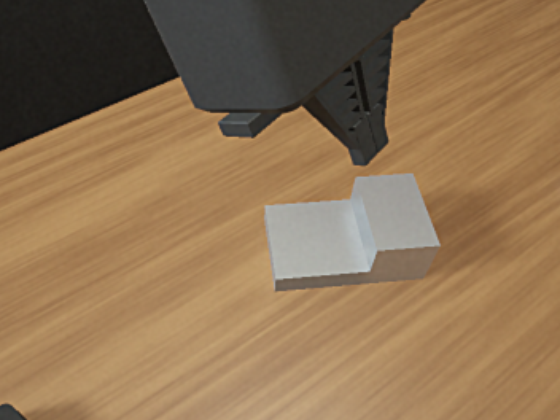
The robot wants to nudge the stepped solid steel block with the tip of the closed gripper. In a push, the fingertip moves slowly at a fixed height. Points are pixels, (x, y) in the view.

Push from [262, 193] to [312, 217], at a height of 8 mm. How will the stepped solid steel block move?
It slides, and turns counterclockwise by about 15° (seen from above).
